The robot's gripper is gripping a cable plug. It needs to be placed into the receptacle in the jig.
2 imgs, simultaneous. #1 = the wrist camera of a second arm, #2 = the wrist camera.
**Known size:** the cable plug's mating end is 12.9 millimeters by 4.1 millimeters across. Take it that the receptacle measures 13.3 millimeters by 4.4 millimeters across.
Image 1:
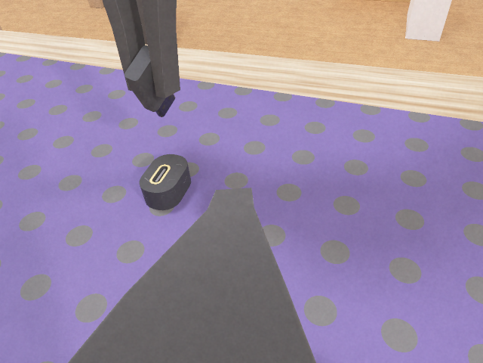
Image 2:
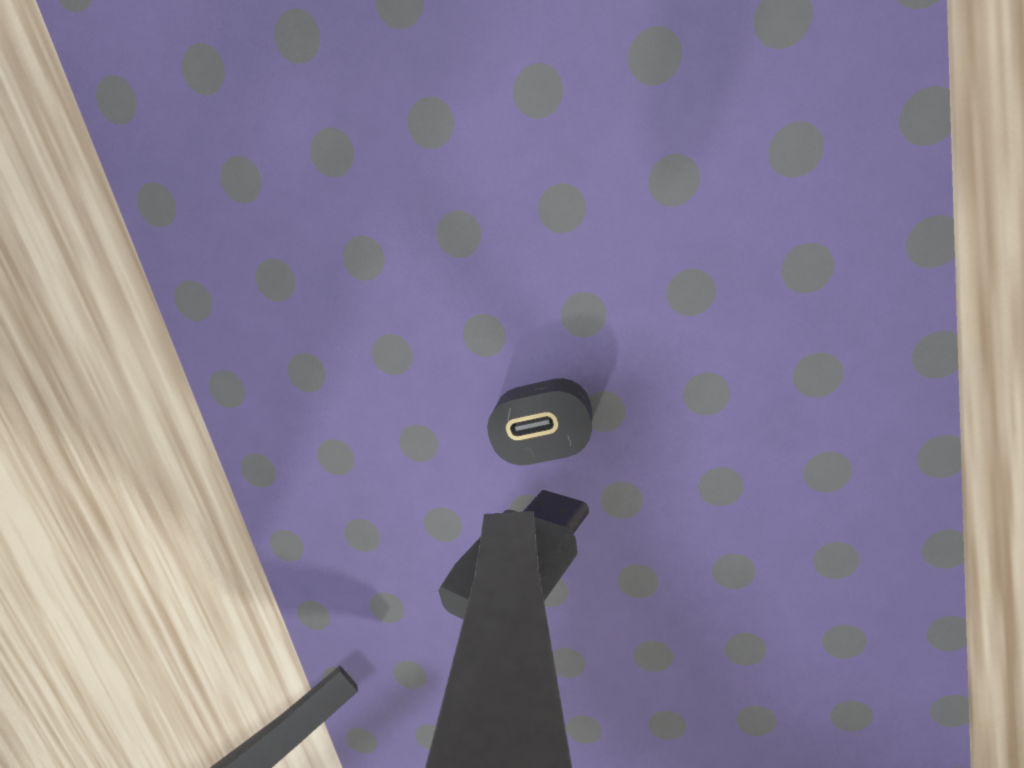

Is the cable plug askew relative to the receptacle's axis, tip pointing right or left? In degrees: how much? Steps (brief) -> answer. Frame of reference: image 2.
Tip at (564, 501)
10 mm back along its center line: (542, 528)
If it were straight, that would be at (561, 524)
The difference has a component of 17.5 px left
At about 4.65 px/mm, that's 17.5 / 4.65 = 3.8 mm
Its rear end leans asin(3.8 / 10) = 22° that way, so its tip points right
Answer: Right, 22 degrees
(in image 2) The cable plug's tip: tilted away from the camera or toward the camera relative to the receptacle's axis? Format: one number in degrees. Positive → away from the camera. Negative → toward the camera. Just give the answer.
-18
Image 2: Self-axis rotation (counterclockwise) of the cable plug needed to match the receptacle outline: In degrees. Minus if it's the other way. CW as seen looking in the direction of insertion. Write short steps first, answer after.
Across its tip, its midline runs from (540, 494) to (589, 509)
Matched to the receptacle, that would run from (541, 499) to (588, 504)
So it's rolled about 12° clockwise
Answer: 12
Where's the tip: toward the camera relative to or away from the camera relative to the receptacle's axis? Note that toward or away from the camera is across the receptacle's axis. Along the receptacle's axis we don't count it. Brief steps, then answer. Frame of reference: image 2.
Image 2: tip at (564, 501), receptacle at (531, 426)
Image 1: tip at (166, 106), receptacle at (160, 174)
Let g be the gap along the axis, d the offset away from image 2's camera, and s the offset to the right in image 2
s ≈ 12.5 mm
In image 2 it looks 14.2 mm out along the axis: 0.38 g + 0.92 d - 0.09 s = 14.2
In image 1 it looks 31.3 mm out along the axis: 0.76 g - 0.58 d + 0.29 s = 31.3
Solving: g = 37.4 mm, d = 1.2 mm
Answer: Away
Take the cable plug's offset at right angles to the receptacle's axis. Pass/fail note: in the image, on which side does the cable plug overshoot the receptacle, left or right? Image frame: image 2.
Right
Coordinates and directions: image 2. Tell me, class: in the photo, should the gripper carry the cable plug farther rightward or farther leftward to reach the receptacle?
It should carry it farther leftward.
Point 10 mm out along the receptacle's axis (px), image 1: (156, 160)
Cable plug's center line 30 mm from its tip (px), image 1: (144, 70)
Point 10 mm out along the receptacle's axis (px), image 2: (527, 439)
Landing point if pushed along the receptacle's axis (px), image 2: (572, 439)
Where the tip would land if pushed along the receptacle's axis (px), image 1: (179, 163)
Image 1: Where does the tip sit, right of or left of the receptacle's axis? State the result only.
Right
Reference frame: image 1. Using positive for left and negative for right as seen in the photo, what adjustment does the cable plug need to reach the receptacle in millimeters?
+11.6 mm
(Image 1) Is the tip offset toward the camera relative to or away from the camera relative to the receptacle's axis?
Away
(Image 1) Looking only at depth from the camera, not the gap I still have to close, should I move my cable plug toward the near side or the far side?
Toward the near side.
